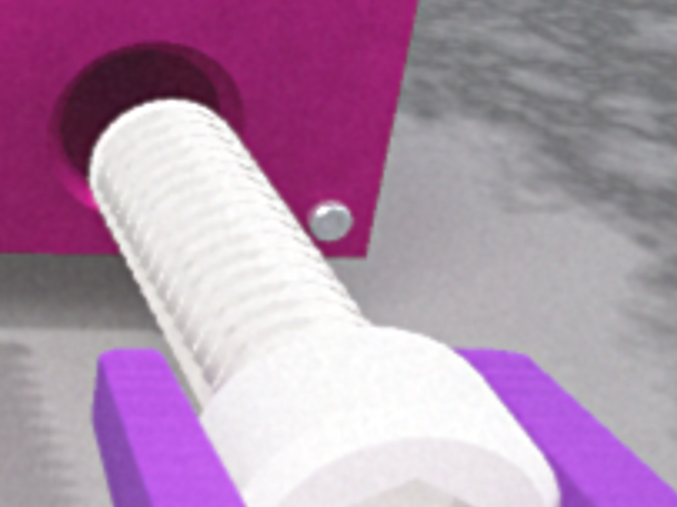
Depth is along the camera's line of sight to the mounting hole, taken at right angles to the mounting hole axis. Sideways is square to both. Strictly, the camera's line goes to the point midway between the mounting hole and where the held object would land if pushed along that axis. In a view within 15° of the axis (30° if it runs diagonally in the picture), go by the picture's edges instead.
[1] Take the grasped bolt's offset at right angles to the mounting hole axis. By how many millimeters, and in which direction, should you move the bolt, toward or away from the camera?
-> 1.9 mm toward the camera
